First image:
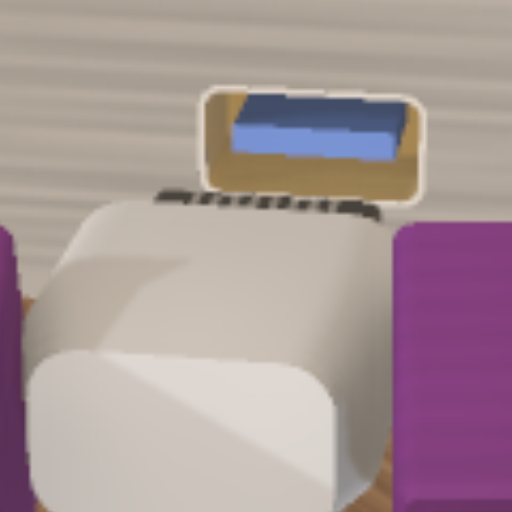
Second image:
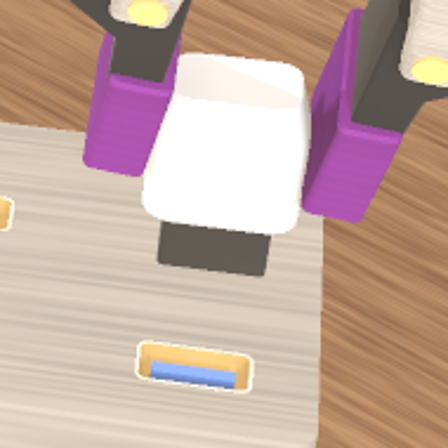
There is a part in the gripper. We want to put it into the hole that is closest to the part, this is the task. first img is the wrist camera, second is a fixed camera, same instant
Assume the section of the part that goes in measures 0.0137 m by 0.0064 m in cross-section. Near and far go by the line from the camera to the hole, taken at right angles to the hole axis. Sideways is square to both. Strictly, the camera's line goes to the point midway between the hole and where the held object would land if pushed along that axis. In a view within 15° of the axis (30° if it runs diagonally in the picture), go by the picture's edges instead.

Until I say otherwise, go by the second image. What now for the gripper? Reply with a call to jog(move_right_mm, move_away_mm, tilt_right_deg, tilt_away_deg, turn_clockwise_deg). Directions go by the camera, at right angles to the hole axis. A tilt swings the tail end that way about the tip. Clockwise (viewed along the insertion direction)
jog(0.1, -0.2, 0, 0, 0)
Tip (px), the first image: (268, 244)
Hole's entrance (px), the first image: (311, 146)
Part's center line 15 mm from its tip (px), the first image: (225, 344)
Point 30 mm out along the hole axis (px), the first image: (238, 321)
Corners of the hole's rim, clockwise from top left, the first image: (205, 90), (420, 102), (417, 202), (206, 190)
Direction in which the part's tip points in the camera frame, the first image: [0.12, -0.40, 0.91]
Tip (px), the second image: (211, 256)
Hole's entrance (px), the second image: (194, 366)
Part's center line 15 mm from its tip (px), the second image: (225, 163)
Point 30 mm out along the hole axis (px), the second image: (222, 187)
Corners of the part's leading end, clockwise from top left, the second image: (158, 234), (266, 247), (264, 279), (155, 265)
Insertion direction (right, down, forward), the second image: [-0.01, 0.81, 0.59]
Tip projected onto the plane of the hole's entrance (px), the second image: (194, 365)
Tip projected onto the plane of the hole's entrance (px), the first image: (311, 143)
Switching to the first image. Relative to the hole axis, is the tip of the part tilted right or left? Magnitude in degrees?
Right, 0.2°
